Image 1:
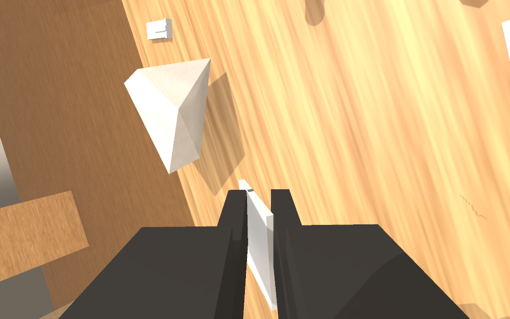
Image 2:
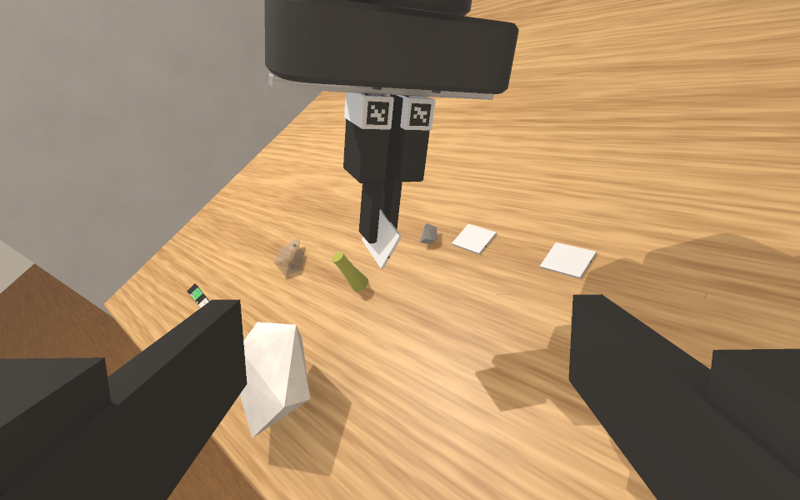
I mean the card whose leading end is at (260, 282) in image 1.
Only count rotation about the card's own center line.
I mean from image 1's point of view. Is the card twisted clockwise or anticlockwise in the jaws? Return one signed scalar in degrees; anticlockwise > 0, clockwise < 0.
20

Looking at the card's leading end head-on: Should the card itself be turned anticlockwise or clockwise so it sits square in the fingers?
Anticlockwise

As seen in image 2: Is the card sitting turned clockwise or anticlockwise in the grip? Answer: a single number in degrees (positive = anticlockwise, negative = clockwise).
-20

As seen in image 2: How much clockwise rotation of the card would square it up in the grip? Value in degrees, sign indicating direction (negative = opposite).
-20
